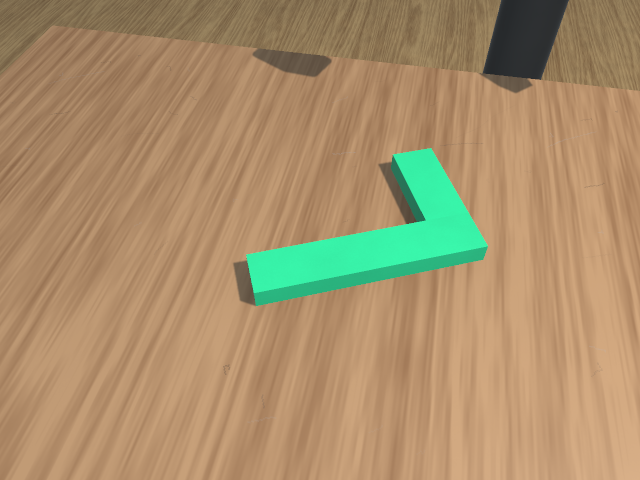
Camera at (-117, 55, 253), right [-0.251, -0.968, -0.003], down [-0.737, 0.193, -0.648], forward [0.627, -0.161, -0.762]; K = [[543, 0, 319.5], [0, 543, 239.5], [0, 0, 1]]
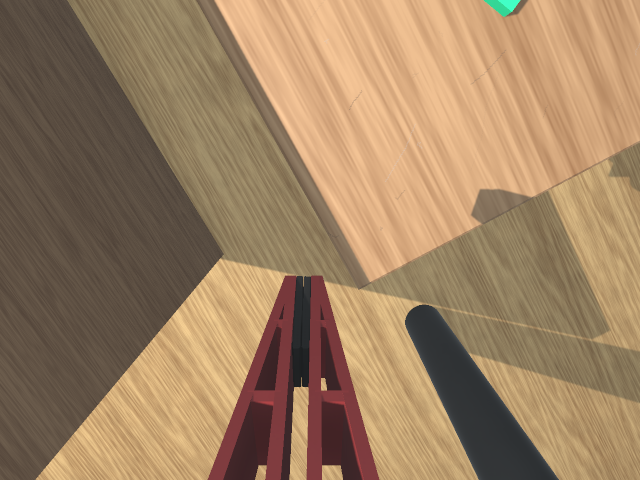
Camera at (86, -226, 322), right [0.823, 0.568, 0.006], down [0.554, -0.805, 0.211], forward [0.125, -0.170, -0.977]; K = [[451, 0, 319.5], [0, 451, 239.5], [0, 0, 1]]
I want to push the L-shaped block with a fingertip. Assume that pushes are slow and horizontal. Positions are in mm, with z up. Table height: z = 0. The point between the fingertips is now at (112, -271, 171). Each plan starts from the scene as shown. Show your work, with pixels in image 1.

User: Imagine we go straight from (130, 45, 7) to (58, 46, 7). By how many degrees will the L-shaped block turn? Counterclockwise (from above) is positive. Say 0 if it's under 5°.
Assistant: Center of mass: (387, 234)
Path: (238, 200) to (257, 291)
Looking along the push, its line passes 83 mm right of the center of mass.
Pushing on the right turns it counterclockwise.
Answer: 15

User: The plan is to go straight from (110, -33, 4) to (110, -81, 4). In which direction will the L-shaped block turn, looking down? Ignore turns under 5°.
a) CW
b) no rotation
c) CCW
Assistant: Center of mass: (387, 234)
Path: (365, 203) to (436, 190)
Looking along the push, its line passes 30 mm left of the center of mass.
Pushing on the left turns it clockwise.
Answer: a

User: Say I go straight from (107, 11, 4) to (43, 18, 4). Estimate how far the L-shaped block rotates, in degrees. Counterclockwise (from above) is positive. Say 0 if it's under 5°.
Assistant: Center of mass: (387, 234)
Path: (300, 220) to (314, 305)
Looking along the push, its line passes 50 mm right of the center of mass.
Pushing on the right turns it counterclockwise.
Answer: 28

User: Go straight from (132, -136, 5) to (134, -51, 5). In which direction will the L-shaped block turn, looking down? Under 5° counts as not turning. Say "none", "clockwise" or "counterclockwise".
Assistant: Center of mass: (387, 234)
Path: (498, 153) to (380, 173)
Looking along the push, its line passes 53 mm right of the center of mass.
Pushing on the right turns it counterclockwise.
Answer: counterclockwise

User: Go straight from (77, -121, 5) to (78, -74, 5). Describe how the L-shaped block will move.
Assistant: Center of mass: (387, 234)
Path: (515, 213) to (444, 227)
Looking along the push, its line passes 2 mm left of the center of mass.
That leaves almost no lever to turn it.
Answer: It slides along with almost no turn.
